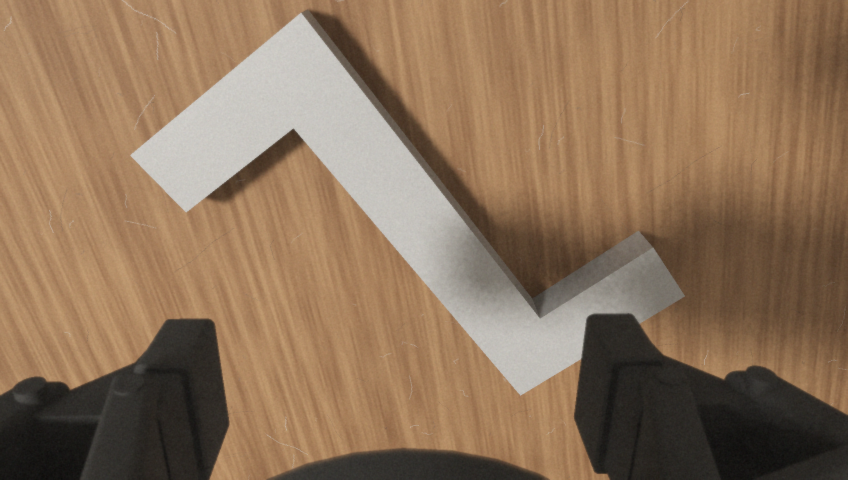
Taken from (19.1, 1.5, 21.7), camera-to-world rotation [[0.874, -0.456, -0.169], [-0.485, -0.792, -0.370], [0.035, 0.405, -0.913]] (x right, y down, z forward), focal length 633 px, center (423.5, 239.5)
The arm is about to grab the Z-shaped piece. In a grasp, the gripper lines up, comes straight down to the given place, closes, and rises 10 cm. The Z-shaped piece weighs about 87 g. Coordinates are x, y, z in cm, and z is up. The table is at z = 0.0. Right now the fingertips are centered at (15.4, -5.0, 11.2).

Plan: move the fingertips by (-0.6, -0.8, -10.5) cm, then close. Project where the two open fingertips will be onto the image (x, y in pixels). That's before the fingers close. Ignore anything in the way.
(299, 220) and (498, 219)

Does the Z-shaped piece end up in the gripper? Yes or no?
Yes
